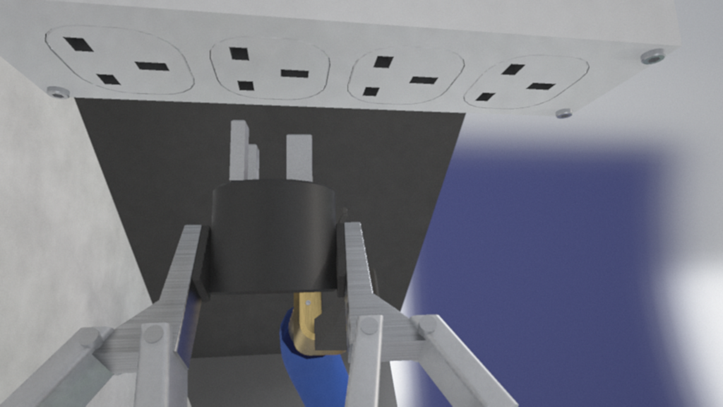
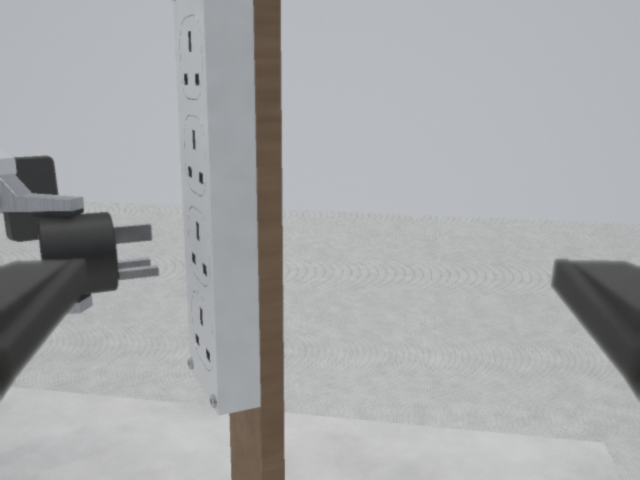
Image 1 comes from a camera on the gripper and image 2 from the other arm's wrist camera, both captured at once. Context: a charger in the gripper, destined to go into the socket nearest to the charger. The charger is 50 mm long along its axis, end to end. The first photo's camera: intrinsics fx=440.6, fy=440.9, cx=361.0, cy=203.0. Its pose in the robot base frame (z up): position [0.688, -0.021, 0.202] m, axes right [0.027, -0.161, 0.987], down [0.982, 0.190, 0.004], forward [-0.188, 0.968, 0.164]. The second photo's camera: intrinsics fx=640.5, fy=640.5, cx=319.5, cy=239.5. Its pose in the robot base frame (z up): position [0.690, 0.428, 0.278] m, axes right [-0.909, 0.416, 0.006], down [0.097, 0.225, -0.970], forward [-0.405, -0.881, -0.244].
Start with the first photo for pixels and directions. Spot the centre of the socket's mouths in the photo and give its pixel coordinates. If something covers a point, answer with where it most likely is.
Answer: (272, 72)
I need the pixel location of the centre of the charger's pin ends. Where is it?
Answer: (276, 136)
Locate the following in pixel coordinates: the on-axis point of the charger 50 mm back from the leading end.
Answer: (274, 292)
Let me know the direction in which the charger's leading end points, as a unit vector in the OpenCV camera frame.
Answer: [-0.03, -0.98, 0.19]
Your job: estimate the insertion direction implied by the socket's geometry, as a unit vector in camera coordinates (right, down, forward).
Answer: [-0.03, -0.98, 0.19]
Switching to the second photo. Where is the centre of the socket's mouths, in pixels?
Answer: (198, 245)
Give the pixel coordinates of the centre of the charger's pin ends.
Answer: (152, 247)
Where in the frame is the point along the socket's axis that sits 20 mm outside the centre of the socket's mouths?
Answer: (158, 249)
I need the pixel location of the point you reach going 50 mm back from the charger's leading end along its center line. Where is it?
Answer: (41, 258)
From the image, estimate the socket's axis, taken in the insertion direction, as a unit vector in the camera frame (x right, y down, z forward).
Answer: [0.91, -0.10, 0.41]
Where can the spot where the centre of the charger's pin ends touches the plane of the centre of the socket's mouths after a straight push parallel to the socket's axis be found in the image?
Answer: (198, 242)
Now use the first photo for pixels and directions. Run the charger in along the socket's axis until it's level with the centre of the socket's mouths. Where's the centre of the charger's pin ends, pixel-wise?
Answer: (276, 72)
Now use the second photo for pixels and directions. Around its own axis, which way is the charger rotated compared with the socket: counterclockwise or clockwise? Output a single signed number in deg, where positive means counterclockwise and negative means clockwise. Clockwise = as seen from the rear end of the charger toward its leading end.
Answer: 4.6
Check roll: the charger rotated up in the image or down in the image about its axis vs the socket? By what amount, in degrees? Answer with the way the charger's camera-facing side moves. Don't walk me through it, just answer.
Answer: up, 4.6 deg
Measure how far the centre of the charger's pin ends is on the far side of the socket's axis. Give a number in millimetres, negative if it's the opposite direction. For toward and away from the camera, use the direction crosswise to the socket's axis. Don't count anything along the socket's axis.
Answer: 0.0
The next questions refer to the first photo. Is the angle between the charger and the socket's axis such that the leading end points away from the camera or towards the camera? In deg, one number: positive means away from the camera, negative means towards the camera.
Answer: 0.0
